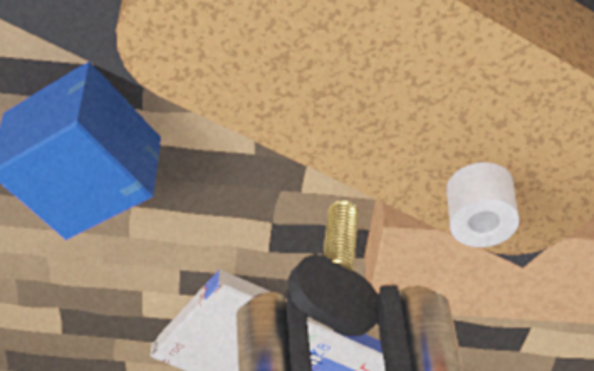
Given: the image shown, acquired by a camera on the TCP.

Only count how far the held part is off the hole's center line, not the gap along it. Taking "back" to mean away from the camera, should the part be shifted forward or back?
back

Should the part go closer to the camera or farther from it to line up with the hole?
Farther

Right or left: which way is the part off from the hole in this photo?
It's off to the left.

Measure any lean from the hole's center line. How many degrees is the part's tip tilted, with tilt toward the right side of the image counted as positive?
4.6°
